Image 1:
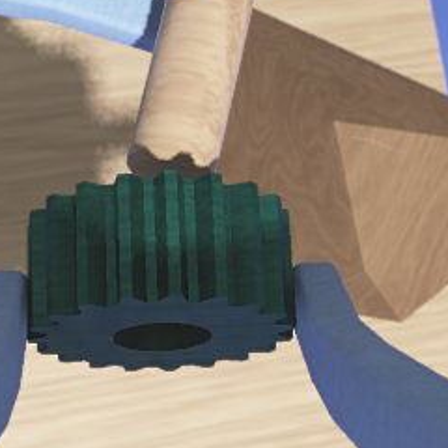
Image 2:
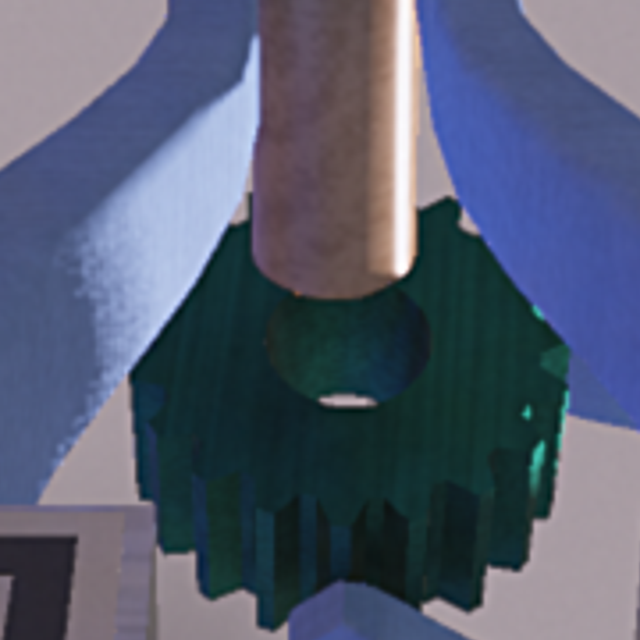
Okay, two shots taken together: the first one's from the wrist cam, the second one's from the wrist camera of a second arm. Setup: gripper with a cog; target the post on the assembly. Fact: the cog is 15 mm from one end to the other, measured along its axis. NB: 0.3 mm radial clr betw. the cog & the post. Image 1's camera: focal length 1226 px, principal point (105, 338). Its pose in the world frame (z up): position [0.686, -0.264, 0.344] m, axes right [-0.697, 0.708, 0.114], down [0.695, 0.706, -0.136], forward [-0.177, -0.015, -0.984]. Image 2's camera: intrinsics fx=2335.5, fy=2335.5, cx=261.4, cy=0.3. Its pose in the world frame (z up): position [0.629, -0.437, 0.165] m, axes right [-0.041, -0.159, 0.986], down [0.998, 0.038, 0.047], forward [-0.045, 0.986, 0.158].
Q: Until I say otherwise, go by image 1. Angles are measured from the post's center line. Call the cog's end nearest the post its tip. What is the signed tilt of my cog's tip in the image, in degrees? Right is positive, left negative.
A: -14.3°
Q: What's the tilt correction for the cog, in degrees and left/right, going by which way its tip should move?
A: 14.3° right
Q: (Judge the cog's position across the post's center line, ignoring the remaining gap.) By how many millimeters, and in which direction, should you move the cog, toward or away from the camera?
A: 1 mm away from the camera
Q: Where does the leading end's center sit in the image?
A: (157, 223)
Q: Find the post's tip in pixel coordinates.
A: (168, 177)
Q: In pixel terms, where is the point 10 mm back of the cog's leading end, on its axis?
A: (160, 301)
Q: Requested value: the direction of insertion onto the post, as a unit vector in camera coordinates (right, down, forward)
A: [0.23, -0.93, 0.28]
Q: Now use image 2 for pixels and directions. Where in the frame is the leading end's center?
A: (348, 338)
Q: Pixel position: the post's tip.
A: (333, 259)
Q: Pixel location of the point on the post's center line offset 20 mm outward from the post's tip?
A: (331, 481)
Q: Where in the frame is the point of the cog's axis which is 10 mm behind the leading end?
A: (346, 423)
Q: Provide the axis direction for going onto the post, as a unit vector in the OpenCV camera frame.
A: [-0.01, -0.88, -0.48]
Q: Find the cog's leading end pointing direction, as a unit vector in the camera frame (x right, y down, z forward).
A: [-0.01, -0.73, -0.68]
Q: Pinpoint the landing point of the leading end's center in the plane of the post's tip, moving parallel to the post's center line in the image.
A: (349, 258)
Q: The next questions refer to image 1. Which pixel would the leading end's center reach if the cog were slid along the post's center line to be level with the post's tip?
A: (169, 173)
